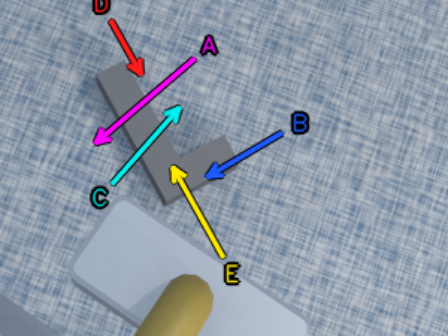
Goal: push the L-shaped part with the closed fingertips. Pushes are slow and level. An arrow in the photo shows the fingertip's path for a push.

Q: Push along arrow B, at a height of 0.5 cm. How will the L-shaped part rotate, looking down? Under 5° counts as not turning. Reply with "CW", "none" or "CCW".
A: CW

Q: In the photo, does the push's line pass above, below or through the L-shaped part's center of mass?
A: Below it

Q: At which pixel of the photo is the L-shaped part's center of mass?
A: (160, 141)

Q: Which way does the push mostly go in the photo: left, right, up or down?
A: left

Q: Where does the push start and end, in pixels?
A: From (280, 133) to (208, 176)
